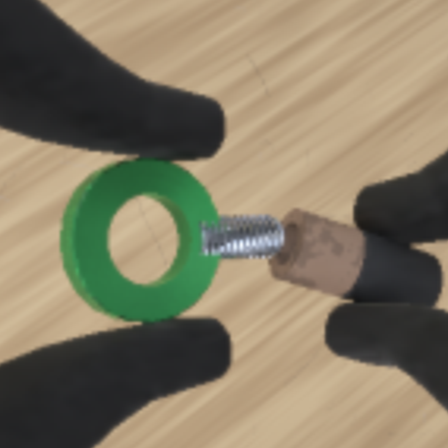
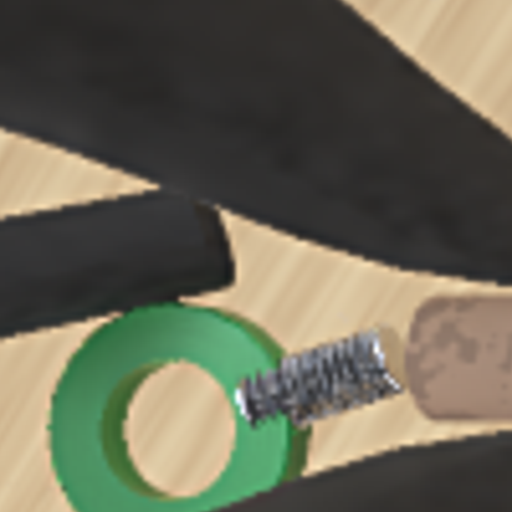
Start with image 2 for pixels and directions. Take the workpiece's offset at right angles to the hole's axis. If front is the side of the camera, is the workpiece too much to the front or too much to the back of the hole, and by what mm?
Too much to the front, 1 mm.

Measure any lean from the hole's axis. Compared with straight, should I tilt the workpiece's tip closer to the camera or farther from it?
Closer to the camera.

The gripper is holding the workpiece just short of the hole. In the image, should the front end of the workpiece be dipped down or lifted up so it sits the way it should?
down

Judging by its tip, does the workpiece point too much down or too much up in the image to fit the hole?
up

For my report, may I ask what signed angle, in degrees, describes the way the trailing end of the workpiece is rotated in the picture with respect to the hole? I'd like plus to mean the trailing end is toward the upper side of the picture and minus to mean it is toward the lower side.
-18°
